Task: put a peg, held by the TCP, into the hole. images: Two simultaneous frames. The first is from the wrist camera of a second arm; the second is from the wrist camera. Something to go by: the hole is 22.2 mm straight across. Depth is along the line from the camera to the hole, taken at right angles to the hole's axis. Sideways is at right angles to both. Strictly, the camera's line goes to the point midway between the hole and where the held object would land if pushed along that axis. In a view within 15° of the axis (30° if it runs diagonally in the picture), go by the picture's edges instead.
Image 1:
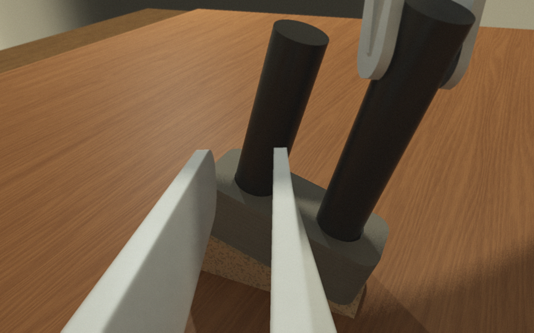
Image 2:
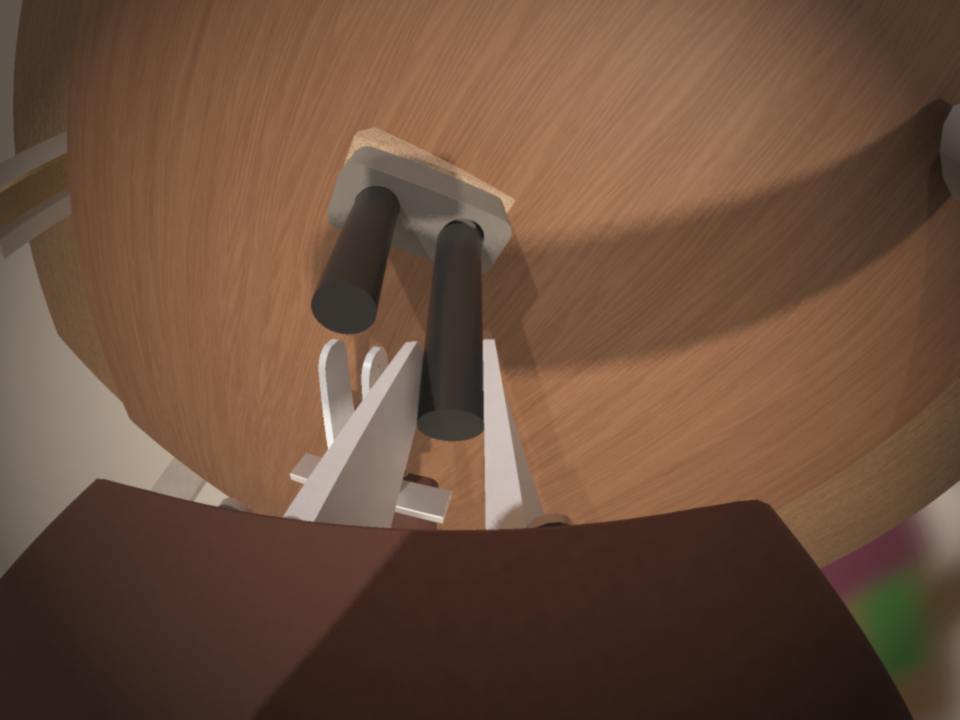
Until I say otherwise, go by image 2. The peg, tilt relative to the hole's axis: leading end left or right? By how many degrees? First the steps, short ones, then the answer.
Leading end at (458, 241)
50 mm back along its center line: (455, 312)
If it were straight, that would be at (462, 305)
The difference has a component of 8.2 px left
At about 2.54 px/mm, that's 8.2 / 2.54 = 3.2 mm
Its back end leans asin(3.2 / 50) = 4° that way, so its leading end points right
So: right, 4 degrees
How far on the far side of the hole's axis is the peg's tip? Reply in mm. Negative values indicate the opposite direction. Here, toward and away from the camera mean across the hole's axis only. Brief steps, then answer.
Image 2: leading end at (458, 241), hole at (462, 238)
Image 1: leading end at (339, 221), hole at (341, 223)
Let g be the gap along the axis, d the offset away from image 2's camera, and s the offset to the right in image 2
s ≈ -1.8 mm
In image 2 it looks 1.6 mm out along the axis: 0.49 g + 0.87 d + 0.01 s = 1.6
In image 1 it looks 0.4 mm out along the axis: 0.75 g - 0.57 d + 0.33 s = 0.4
Solving: g = 1.9 mm, d = 0.8 mm
So: 0.8
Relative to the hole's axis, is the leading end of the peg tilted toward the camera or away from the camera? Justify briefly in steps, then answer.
If it were straight, the peg would be seen about 30° from end-on
It's seen about 34° from end-on
Its back end leans 34 - 30 = 4° away from the camera, so its leading end points toward the camera
So: toward
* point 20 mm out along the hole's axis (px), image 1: (357, 192)
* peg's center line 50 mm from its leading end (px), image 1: (378, 138)
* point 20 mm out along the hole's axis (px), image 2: (463, 259)
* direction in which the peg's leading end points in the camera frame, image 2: [-0.01, -0.79, 0.62]
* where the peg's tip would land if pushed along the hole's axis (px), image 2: (458, 239)
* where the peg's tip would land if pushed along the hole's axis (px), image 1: (338, 224)
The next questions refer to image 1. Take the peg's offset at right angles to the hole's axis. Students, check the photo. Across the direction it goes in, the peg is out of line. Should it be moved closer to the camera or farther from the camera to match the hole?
Farther
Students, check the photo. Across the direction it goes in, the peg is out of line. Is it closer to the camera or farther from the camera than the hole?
Closer
